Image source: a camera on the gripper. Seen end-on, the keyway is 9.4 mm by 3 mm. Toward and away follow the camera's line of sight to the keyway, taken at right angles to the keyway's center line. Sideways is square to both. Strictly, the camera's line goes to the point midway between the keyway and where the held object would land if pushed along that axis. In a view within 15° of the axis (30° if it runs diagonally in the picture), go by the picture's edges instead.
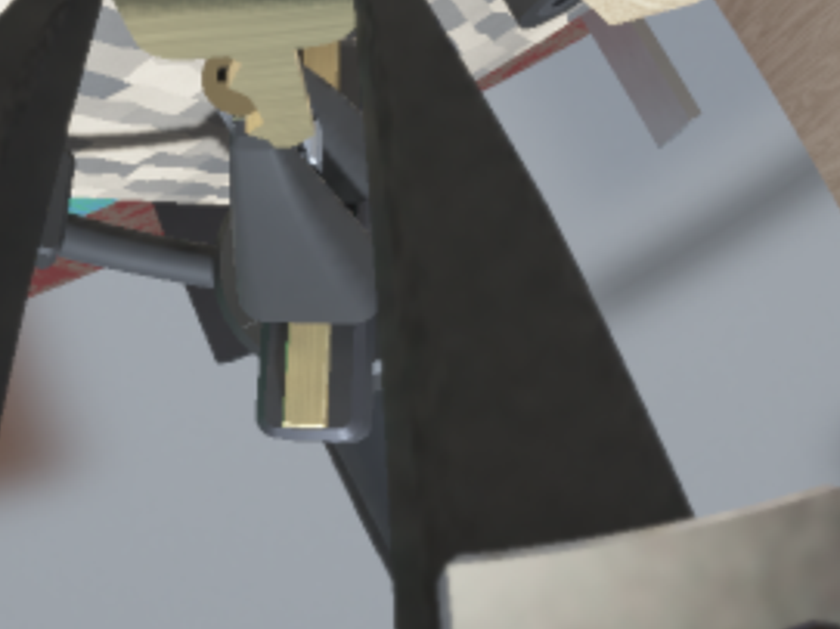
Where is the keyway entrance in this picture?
(245, 73)
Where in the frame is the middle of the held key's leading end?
(284, 139)
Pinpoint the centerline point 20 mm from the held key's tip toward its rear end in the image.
(262, 72)
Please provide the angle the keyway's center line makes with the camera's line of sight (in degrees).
29 deg
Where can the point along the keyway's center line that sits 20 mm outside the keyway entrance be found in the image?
(216, 11)
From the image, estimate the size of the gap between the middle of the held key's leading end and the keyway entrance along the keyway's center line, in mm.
11 mm
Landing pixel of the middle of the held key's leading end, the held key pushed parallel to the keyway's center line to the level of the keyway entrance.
(297, 166)
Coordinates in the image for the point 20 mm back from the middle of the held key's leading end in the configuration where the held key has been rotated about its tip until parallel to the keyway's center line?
(256, 76)
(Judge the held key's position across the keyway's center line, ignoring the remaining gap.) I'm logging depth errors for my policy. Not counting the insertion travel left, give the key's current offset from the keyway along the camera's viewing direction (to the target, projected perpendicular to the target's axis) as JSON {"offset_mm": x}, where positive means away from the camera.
{"offset_mm": -18}
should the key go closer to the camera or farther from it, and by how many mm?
farther from the camera, 18 mm
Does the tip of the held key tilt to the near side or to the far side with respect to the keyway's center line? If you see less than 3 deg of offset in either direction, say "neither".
neither
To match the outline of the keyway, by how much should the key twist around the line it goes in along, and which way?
Clockwise, 6°.
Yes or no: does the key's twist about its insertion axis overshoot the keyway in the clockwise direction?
No
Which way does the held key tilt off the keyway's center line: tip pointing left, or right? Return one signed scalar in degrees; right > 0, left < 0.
-2
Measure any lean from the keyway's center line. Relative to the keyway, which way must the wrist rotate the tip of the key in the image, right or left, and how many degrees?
Right, 2 degrees
